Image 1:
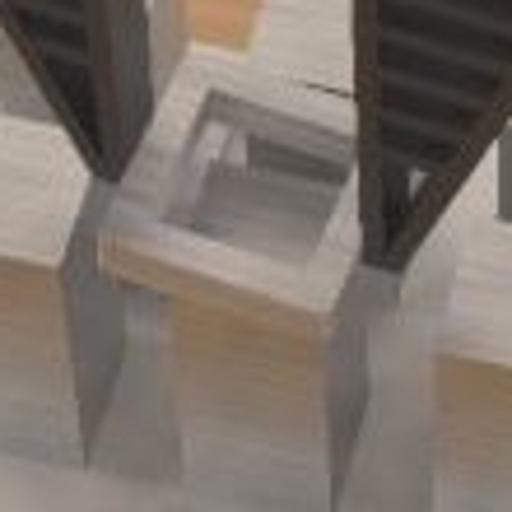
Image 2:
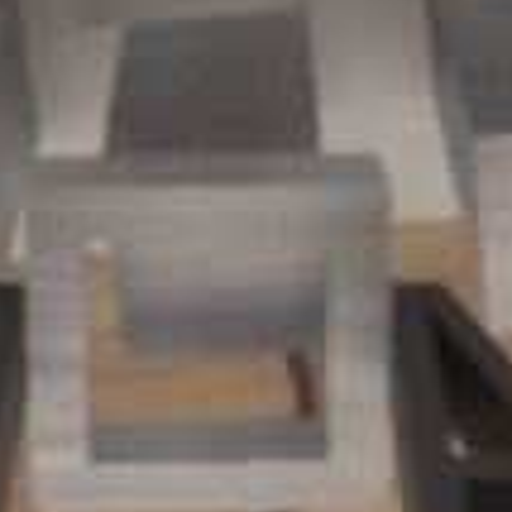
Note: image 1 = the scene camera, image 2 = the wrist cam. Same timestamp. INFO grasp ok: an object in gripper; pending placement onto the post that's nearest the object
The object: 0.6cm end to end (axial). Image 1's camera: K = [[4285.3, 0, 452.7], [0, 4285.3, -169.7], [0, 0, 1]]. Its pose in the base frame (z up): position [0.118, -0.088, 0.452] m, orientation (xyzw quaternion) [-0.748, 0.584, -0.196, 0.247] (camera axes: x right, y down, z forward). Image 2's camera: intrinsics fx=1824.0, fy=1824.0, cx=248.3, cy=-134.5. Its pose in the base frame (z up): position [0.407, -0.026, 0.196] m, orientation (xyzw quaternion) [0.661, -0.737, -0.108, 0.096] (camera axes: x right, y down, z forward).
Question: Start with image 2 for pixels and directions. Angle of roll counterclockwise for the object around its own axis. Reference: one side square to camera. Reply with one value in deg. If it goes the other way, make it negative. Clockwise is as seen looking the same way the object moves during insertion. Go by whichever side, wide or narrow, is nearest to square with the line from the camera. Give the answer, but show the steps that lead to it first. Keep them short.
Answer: Across its leading end, its midline runs from (35, 315) to (380, 310)
Square to the camera, that would run from (35, 316) to (380, 310)
So it's rolled about 0°
Answer: 0
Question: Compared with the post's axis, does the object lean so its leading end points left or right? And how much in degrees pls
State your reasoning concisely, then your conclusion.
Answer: Leading end at (208, 313)
10 mm back along its center line: (209, 383)
If it were straight, that would be at (205, 389)
The difference has a component of 3.9 px right
At about 14.74 px/mm, that's 3.9 / 14.74 = 0.3 mm
Its rear end leans asin(0.3 / 10) = 2° that way, so its leading end points left
Answer: Left, 2°
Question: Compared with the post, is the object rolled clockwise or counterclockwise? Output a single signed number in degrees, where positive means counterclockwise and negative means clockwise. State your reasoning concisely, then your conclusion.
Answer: Across its leading end, its midline runs from (35, 315) to (380, 310)
Matched to the post, that would run from (36, 332) to (380, 293)
So it's rolled about 6° clockwise
Answer: -6
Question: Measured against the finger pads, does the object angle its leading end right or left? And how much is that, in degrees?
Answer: Left, 2°
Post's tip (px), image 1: (266, 241)
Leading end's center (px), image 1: (256, 211)
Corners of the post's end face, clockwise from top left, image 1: (211, 158), (364, 191), (323, 326), (167, 292)
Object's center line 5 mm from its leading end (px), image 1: (256, 184)
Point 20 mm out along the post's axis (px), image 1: (260, 137)
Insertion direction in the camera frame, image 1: [-0.01, 0.60, 0.80]
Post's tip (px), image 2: (219, 262)
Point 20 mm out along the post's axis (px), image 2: (214, 412)
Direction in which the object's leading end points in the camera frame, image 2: [-0.03, -0.24, 0.97]
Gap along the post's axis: 6.4 mm
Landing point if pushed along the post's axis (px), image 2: (210, 269)
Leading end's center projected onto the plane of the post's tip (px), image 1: (258, 244)
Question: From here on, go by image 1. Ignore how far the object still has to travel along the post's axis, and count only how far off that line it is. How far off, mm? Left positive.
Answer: 0.9 mm
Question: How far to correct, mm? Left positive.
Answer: -0.9 mm
